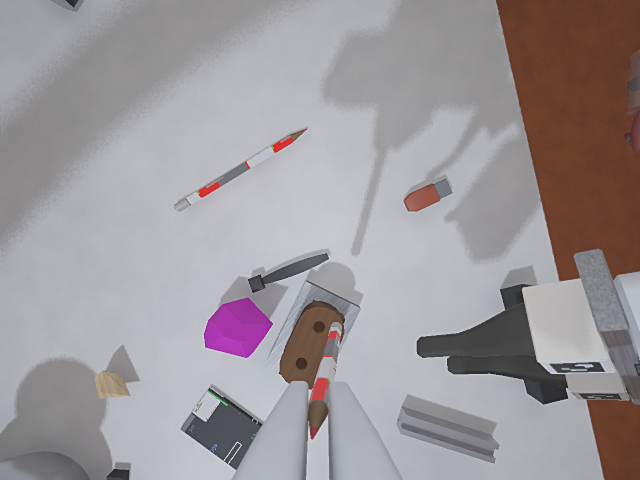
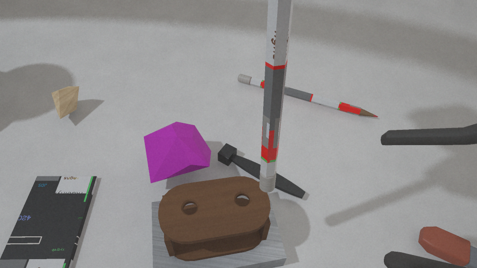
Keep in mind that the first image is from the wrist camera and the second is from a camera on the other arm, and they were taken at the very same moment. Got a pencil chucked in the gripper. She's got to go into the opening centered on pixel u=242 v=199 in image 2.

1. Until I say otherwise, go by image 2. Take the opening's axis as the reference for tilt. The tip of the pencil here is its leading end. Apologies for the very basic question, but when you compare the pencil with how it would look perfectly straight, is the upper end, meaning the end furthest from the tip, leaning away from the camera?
Yes
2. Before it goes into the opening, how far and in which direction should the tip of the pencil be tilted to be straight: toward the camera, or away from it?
4° away from the camera
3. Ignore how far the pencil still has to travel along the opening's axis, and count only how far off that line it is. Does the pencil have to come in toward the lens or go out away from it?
out
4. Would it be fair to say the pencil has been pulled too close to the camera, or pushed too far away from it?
pulled
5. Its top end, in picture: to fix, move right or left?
right
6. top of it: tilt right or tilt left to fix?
right
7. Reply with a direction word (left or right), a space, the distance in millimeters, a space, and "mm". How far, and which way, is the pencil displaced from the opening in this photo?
right 10.8 mm
